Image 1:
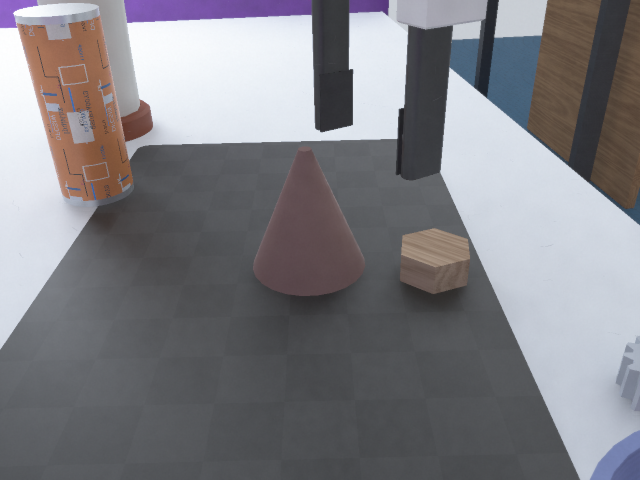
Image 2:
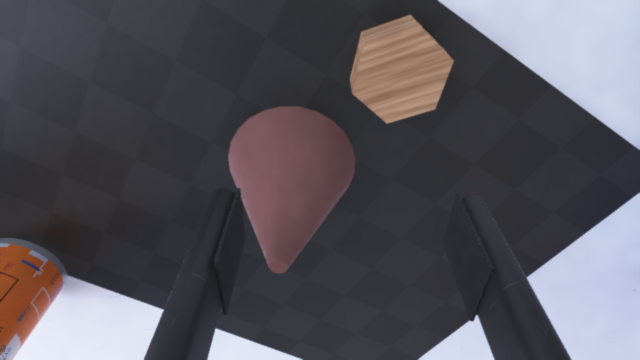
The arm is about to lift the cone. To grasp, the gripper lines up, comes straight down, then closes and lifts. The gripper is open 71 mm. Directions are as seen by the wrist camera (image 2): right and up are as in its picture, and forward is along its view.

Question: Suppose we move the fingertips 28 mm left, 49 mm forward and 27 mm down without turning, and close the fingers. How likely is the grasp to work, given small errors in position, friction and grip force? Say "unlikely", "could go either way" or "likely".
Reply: unlikely
